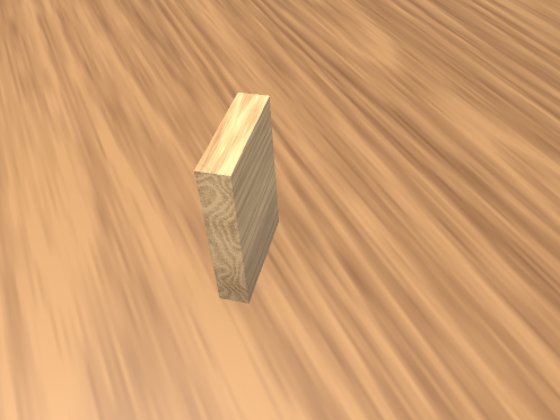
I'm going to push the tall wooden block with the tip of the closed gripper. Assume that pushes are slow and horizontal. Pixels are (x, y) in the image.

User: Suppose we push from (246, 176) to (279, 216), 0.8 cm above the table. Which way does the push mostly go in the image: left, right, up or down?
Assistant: down

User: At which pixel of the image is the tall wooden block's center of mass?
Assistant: (243, 200)

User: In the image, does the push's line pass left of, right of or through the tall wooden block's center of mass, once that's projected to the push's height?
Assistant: Right of it

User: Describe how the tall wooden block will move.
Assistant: It slides, and turns clockwise by about 10° (seen from above).
